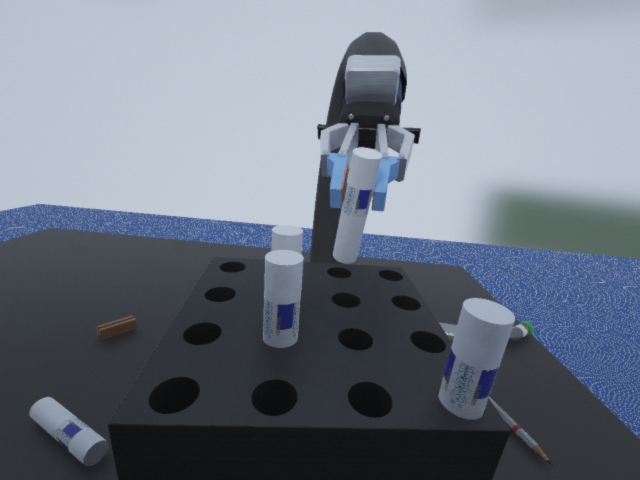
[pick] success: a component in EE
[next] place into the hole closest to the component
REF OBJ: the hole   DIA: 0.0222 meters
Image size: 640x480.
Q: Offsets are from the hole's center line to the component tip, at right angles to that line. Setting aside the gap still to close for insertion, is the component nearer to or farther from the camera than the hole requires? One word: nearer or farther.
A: farther
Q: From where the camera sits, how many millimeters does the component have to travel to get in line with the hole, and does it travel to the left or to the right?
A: 3.0 mm, to the left
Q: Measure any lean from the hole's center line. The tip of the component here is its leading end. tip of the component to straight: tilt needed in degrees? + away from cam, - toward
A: -15°
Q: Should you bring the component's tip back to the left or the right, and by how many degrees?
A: The right, 4°
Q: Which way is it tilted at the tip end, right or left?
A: left
